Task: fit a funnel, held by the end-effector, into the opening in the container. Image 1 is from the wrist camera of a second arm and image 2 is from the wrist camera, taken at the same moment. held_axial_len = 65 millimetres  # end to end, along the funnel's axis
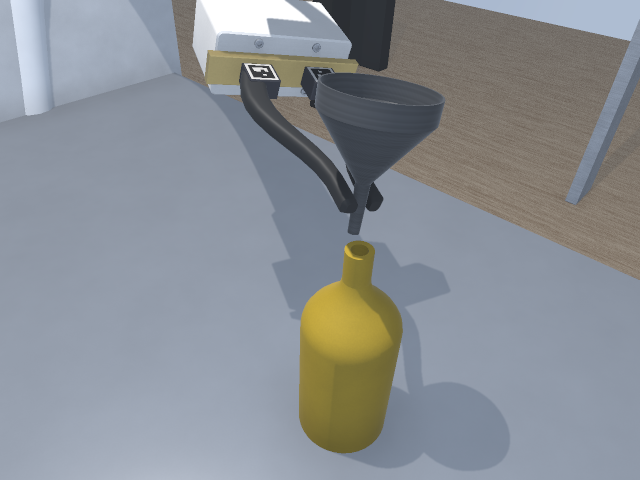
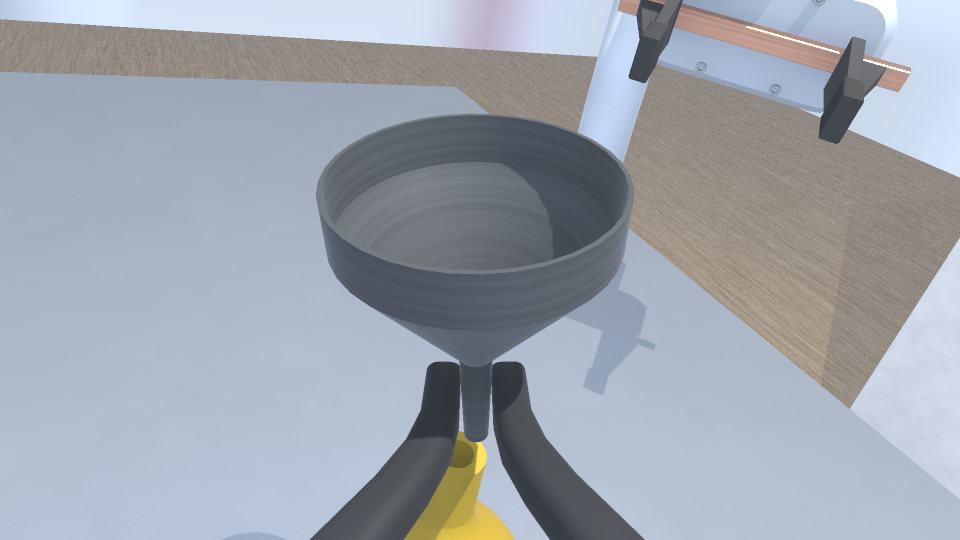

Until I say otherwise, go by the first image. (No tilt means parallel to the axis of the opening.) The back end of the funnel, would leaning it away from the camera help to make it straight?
No
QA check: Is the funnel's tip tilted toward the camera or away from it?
The tip is tilted 10° toward the camera.
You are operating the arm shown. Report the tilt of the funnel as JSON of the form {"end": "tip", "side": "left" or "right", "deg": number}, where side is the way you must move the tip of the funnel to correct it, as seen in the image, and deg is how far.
{"end": "tip", "side": "right", "deg": 5}
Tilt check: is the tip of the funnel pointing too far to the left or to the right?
left
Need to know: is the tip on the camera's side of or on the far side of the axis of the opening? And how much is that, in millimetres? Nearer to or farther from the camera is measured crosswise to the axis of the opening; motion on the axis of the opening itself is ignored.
far side, 0.2 mm
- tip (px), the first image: (353,232)
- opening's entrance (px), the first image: (359,250)
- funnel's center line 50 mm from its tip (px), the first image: (374,125)
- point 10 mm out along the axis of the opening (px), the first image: (361,233)
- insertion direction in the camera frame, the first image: [-0.03, 0.78, 0.63]
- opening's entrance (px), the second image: (456,453)
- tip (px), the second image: (476,432)
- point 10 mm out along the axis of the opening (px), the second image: (462,423)
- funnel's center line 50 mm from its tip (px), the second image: (475,252)
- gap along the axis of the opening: 9.9 mm
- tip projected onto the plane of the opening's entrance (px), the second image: (469,461)
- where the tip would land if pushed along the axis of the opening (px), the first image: (351,248)
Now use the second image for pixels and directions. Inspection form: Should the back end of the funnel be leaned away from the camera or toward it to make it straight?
The back end should be leaned 7° away from the camera.
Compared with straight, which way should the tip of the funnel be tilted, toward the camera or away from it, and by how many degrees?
Toward the camera, 7°
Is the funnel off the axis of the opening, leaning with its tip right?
yes
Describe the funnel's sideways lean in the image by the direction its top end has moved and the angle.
Left, 8°
